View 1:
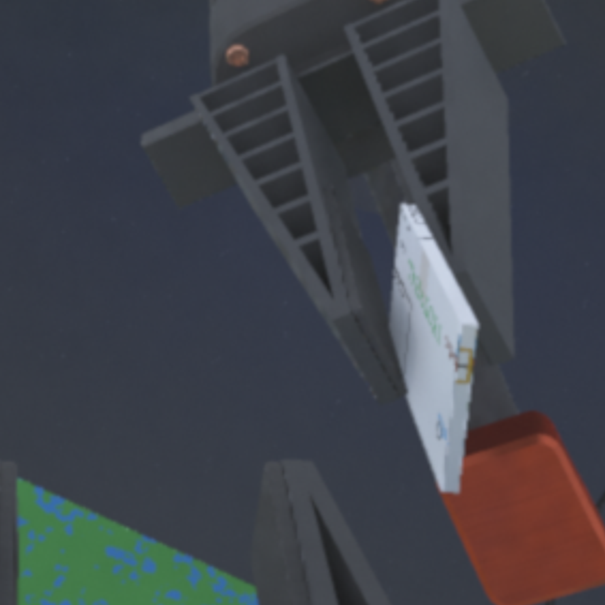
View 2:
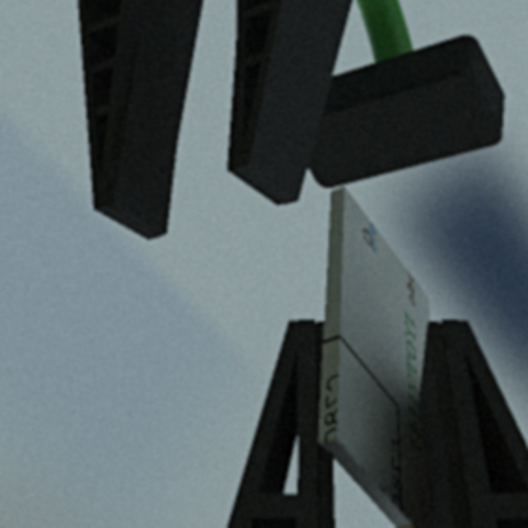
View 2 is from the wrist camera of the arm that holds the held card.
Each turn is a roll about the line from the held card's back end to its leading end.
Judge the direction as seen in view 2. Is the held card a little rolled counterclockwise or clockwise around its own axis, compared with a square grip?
Counterclockwise
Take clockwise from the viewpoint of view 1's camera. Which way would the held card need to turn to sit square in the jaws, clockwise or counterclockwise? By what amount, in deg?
Counterclockwise, 31°
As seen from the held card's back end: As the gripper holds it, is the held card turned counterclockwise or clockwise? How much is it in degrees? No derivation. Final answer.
Counterclockwise, 31°
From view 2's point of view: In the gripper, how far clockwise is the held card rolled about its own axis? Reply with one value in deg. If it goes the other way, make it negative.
-31
